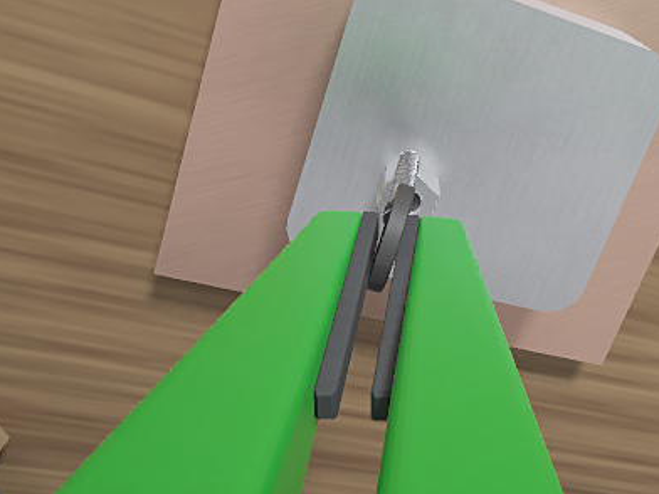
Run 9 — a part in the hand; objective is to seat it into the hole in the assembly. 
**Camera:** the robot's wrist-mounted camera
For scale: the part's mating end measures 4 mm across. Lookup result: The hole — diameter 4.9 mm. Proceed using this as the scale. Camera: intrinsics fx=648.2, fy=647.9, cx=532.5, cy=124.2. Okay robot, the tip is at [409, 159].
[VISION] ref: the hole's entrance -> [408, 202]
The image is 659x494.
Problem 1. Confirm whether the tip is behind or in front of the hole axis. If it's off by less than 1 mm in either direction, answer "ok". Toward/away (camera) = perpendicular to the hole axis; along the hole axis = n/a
in front

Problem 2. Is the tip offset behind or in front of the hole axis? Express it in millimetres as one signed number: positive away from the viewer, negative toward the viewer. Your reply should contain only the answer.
-9

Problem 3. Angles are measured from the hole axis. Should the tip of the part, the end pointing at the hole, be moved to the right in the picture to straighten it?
No

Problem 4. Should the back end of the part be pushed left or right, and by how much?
Right, 5°

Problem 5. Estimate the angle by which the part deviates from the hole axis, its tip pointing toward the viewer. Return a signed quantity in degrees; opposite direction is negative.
0
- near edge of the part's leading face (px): [409, 150]
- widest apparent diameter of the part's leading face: 21 px
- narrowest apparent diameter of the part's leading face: 18 px
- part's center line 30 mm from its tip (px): [390, 235]
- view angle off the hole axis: 26 deg
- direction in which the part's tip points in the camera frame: [-0.09, -0.32, 0.94]
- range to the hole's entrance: 13.0 cm

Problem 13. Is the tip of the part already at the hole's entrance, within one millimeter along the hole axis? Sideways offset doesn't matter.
yes
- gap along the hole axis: 0 mm
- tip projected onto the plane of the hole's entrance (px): [409, 158]
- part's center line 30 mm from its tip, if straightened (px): [410, 236]
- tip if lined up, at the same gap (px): [408, 203]
